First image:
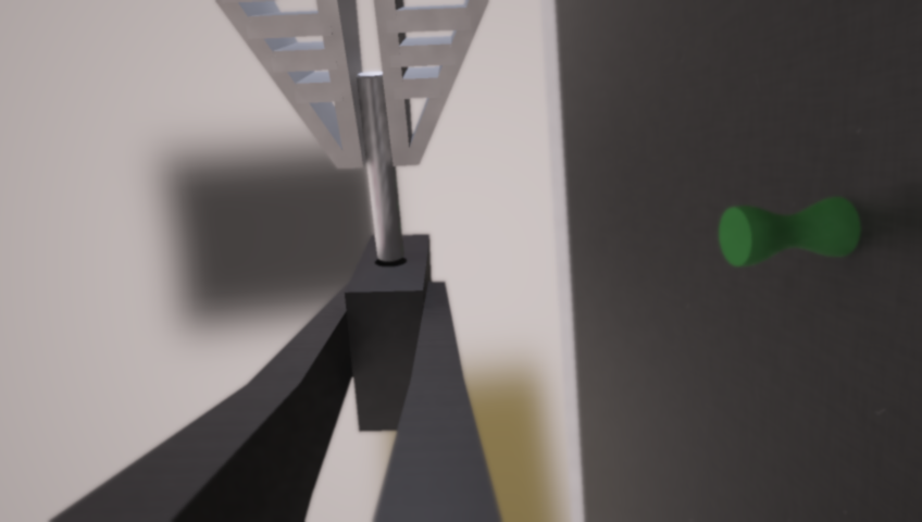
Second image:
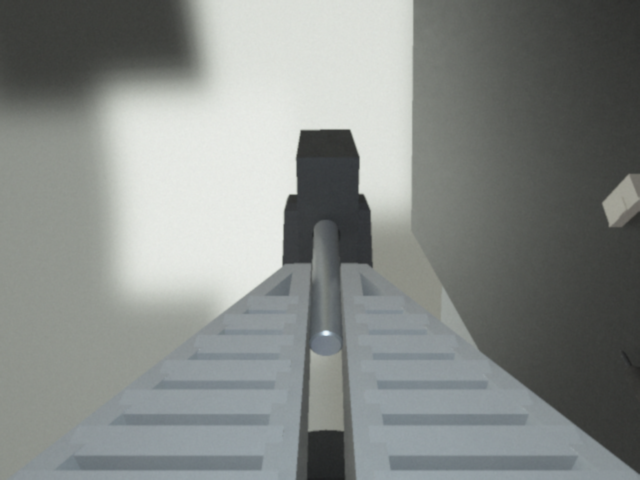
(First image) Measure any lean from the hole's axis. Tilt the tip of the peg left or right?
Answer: Left

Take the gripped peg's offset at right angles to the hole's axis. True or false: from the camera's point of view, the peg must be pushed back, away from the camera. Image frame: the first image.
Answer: False

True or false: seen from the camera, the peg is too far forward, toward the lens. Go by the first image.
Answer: False

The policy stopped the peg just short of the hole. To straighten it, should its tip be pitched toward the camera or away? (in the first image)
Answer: Its tip should be pitched toward the camera.

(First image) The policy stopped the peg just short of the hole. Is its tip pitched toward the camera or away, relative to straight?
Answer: Its tip is pitched away from the camera.
